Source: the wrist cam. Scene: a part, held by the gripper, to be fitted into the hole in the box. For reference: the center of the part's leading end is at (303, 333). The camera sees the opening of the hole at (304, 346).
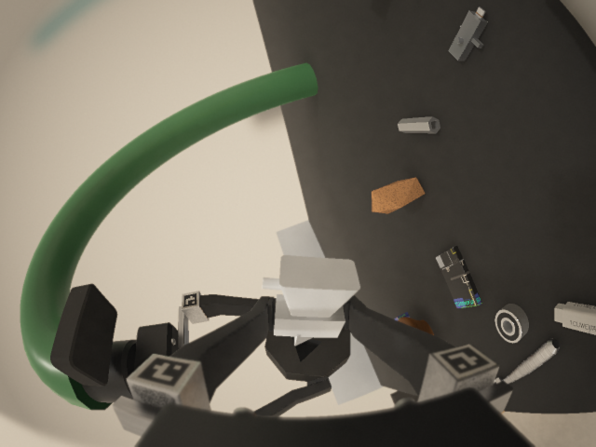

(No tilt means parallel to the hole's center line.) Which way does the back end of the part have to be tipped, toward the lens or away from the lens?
Toward the lens
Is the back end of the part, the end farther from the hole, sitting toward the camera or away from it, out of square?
Away from it
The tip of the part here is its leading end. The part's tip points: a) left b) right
a
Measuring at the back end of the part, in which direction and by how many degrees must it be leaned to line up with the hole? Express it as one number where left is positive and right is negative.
+5°
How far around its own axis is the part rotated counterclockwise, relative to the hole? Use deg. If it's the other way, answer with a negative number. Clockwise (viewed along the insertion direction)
-16
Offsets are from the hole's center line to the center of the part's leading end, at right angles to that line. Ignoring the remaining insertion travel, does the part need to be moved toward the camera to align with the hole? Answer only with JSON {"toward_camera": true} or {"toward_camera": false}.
{"toward_camera": true}
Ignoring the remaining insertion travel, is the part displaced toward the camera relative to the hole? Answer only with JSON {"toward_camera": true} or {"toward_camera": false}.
{"toward_camera": false}
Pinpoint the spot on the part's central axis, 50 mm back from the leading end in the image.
(316, 286)
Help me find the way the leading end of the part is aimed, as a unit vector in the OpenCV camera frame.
[-0.11, 0.81, 0.57]
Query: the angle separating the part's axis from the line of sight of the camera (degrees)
30°
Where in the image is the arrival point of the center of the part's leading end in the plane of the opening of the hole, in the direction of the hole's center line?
(302, 340)
